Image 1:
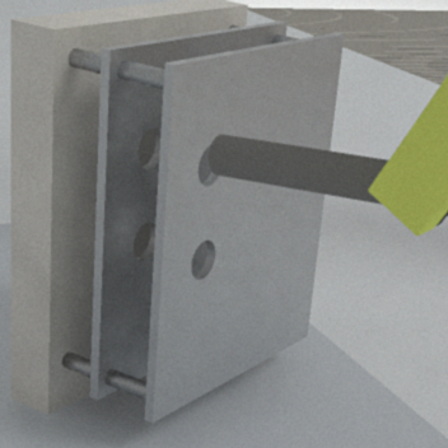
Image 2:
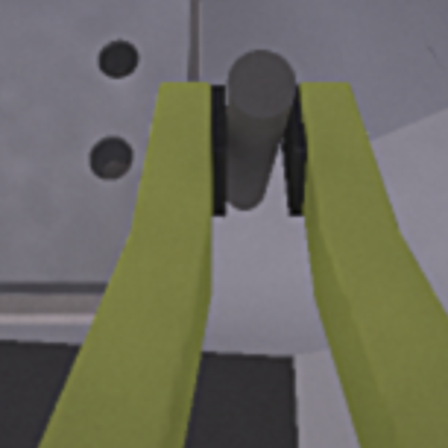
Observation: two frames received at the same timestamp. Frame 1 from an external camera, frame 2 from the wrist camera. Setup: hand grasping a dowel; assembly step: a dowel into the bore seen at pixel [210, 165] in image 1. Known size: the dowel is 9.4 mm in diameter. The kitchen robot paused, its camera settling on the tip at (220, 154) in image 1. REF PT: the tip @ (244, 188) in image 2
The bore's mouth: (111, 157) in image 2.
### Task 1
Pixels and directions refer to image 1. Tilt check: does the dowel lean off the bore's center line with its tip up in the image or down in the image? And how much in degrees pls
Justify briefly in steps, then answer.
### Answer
Tip at (220, 154)
30 mm back along its center line: (333, 173)
If it were straight, that would be at (332, 185)
The difference has a component of 11.8 px up in the image
At about 4.68 px/mm, that's 11.8 / 4.68 = 2.5 mm
Its back end leans asin(2.5 / 30) = 5° that way, so its tip points down in the image
=> down, 5°
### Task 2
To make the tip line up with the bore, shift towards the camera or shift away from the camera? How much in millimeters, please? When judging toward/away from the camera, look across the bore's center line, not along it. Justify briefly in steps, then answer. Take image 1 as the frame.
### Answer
Image 1: tip at (220, 154), bore at (210, 165)
Image 2: tip at (244, 188), bore at (111, 157)
Let g be the gap along the axis, d the offset away from image 1's camera, and s the offset downward in image 1
s ≈ -3.1 mm
In image 1 it looks 1.4 mm out along the axis: 0.84 g + 0.54 d = 1.4
In image 2 it looks 24.8 mm across the axis (right is positive): -0.75 d + 0.66 s = 24.8
Solving: g = 24.7 mm, d = -35.8 mm
=> away, 35.8 mm
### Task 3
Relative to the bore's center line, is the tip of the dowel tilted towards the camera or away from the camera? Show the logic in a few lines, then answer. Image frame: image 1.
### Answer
Tip at (220, 154)
30 mm back along its center line: (333, 173)
If it were straight, that would be at (332, 185)
The difference has a component of 1.6 px towards the camera
At about 2.1 px/mm, that's 1.6 / 2.1 = 0.8 mm
Its back end leans asin(0.8 / 30) = 2° that way, so its tip points away from the camera
=> away
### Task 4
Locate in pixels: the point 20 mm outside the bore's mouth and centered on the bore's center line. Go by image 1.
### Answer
(273, 182)
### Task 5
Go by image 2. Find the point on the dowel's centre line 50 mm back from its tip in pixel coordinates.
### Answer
(253, 131)
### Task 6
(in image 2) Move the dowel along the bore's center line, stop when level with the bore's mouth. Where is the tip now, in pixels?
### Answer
(241, 216)
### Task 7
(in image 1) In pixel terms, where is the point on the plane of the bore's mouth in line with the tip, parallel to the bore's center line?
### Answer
(135, 131)
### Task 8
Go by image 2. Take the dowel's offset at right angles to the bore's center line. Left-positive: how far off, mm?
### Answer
-29.9 mm
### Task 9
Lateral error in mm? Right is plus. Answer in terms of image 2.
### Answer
29.9 mm
